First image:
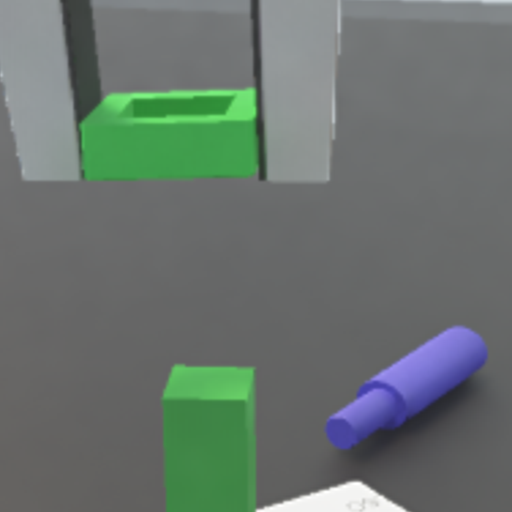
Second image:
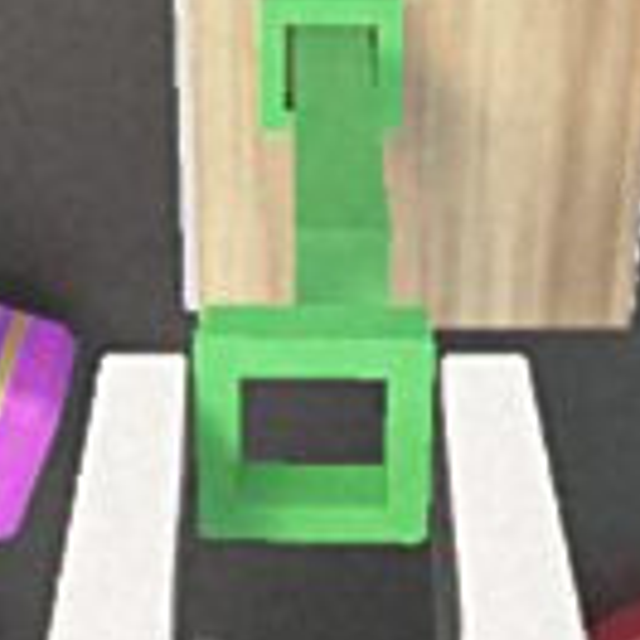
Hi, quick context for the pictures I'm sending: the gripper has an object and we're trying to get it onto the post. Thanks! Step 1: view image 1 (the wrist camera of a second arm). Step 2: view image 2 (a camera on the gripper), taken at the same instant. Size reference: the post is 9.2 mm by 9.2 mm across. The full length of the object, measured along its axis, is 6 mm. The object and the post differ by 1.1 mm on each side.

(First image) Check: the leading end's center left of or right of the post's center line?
left
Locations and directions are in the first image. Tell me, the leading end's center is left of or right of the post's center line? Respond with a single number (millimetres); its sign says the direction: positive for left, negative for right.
2.6
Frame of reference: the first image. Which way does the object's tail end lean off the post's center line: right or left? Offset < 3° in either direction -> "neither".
neither
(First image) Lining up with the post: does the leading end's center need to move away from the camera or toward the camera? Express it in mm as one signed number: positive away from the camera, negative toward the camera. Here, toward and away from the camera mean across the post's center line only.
-2.1
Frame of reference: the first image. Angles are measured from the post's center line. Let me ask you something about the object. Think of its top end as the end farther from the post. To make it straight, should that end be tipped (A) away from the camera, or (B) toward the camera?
B
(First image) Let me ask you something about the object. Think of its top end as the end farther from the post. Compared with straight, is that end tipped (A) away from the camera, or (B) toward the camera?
A
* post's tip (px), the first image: (209, 382)
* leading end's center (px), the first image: (179, 161)
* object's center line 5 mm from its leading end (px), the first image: (177, 114)
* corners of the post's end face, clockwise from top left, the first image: (173, 365), (254, 368), (246, 400), (162, 397)
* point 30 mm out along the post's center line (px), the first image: (203, 117)
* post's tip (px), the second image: (341, 272)
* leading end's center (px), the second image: (314, 402)
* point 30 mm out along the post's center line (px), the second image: (352, 459)
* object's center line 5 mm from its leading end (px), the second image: (313, 436)
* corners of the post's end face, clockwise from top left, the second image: (293, 229), (391, 229), (389, 315), (293, 315)
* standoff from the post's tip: 24.8 mm
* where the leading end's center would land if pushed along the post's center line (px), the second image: (311, 256)
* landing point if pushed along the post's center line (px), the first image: (185, 375)
